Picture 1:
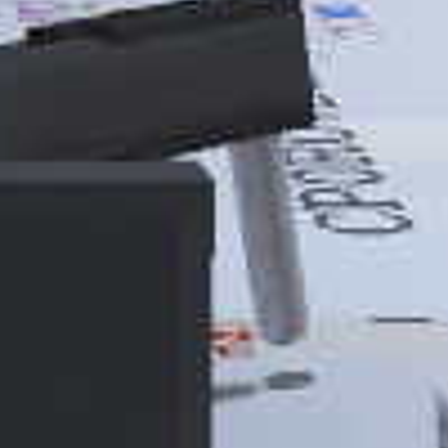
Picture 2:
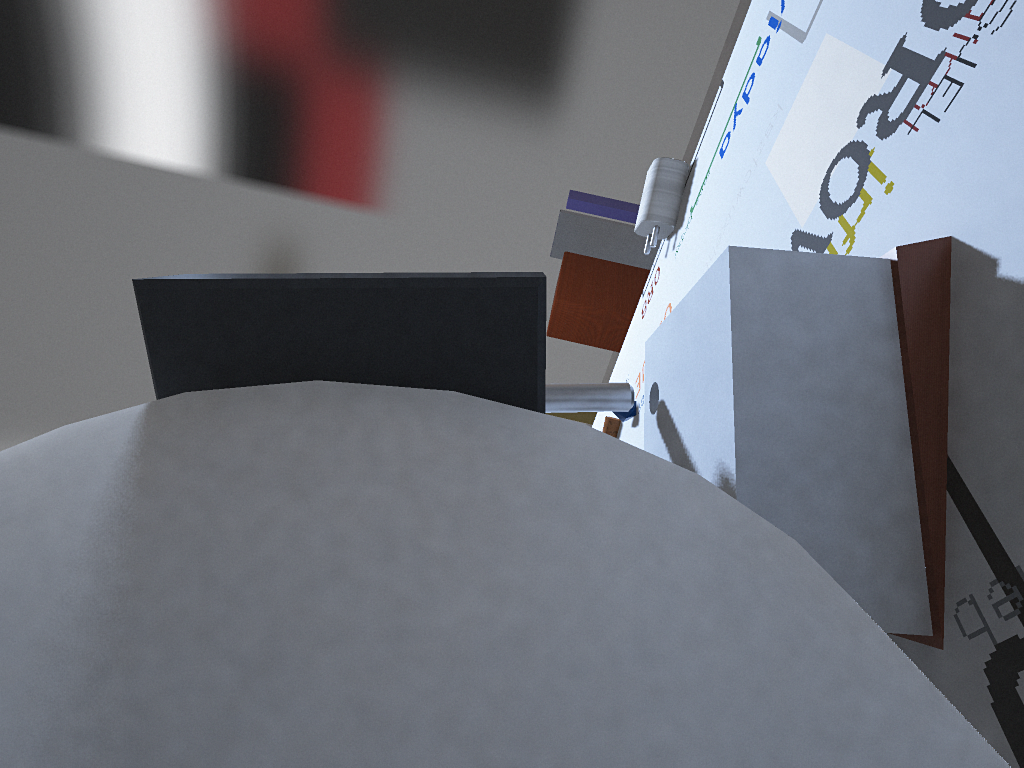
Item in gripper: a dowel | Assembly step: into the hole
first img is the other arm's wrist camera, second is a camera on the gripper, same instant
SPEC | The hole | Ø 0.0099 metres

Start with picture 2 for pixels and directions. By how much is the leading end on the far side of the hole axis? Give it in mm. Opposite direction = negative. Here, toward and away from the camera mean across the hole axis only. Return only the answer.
0.8
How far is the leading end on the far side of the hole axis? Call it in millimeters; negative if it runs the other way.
0.8
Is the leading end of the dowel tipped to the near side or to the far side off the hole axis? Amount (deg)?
0°
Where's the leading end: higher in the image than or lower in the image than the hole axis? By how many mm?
0.0 mm
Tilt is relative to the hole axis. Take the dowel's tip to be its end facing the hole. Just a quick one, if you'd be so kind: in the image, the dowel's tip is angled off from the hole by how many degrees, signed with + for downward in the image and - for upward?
-5°
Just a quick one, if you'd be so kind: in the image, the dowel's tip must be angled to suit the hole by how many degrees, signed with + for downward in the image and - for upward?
+5°
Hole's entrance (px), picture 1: (286, 380)
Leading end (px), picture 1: (286, 340)
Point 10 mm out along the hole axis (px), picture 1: (281, 320)
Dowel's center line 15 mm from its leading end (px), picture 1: (271, 248)
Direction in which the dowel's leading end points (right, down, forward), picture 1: [0.18, 0.93, 0.33]
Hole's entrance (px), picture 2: (653, 398)
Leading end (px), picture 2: (632, 396)
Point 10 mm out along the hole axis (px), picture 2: (620, 395)
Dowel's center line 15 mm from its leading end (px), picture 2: (582, 397)
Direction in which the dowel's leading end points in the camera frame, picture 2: [1.00, -0.02, 0.03]
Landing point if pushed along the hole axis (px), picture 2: (653, 398)
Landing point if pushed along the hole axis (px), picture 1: (289, 379)
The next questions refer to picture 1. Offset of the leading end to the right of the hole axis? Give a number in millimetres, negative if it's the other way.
0.5
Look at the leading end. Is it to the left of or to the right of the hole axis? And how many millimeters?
0.5 mm right
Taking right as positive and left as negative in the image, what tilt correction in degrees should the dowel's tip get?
-4°
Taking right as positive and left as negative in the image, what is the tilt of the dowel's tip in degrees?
4°
